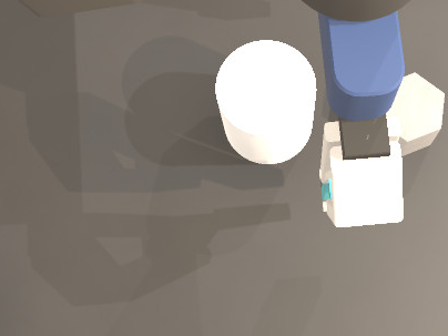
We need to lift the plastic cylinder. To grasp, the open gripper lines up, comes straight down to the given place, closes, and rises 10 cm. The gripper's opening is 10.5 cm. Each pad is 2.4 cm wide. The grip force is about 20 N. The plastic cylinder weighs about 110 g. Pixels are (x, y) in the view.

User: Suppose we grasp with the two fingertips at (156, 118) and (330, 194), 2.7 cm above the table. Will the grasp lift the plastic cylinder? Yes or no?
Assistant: No
